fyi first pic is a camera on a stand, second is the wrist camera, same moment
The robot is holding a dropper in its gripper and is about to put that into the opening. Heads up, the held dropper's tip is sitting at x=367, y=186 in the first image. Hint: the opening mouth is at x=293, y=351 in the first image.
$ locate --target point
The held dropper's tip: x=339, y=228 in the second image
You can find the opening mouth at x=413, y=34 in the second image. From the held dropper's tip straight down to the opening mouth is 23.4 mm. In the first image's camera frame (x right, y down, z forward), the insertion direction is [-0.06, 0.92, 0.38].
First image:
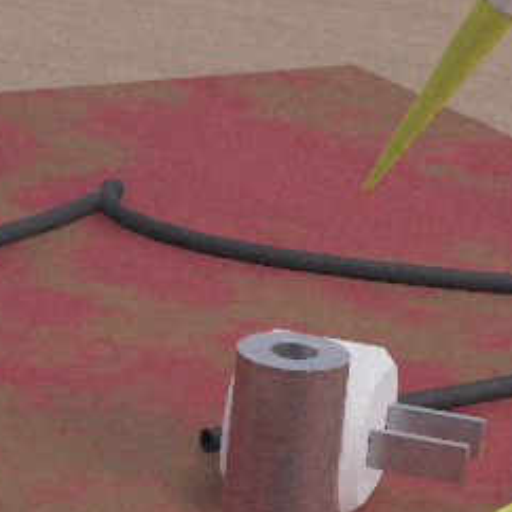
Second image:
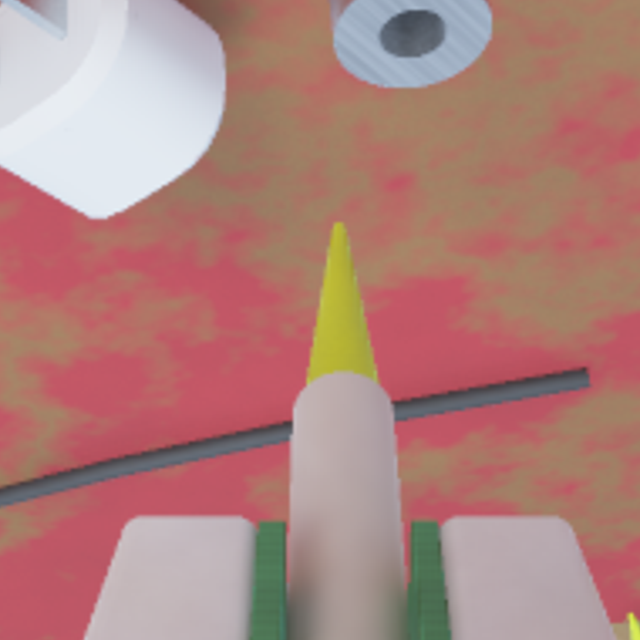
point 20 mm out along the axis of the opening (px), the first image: x=307, y=216
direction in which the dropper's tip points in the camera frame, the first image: [-0.40, 0.59, 0.70]
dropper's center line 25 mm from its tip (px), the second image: x=341, y=340
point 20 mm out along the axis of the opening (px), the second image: x=436, y=194
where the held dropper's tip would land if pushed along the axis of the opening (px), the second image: x=317, y=38
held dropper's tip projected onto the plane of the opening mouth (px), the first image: x=349, y=343
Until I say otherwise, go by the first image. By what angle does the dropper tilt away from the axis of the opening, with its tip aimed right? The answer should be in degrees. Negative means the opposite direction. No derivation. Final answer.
-24
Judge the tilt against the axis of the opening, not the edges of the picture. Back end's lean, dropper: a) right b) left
a
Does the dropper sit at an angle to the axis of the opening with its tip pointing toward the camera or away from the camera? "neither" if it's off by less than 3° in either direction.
away
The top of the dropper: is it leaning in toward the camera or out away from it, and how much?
In toward the camera, 24 degrees
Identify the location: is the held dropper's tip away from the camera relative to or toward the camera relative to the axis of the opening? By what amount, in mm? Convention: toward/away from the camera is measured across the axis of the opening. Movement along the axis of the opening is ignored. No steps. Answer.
away, 5.9 mm
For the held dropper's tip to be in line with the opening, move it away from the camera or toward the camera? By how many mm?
toward, 5.9 mm
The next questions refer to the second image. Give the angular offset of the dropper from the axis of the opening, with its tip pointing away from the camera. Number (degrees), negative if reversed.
+33
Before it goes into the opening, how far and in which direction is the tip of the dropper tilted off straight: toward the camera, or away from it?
33° away from the camera
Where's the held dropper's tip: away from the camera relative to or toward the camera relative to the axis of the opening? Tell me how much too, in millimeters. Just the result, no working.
toward, 1.4 mm
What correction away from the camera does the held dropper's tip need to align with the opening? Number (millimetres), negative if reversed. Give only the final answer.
+1.4
